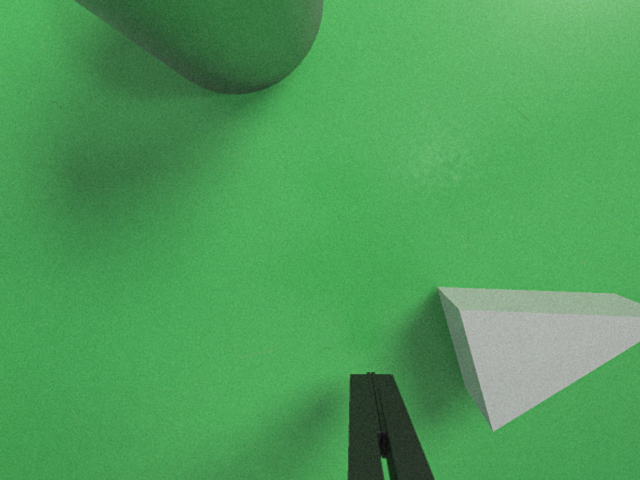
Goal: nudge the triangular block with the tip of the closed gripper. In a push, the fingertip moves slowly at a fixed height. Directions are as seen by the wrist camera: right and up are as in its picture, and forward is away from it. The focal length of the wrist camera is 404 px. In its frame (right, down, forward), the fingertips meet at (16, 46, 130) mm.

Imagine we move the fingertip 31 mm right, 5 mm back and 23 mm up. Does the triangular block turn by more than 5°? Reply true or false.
true
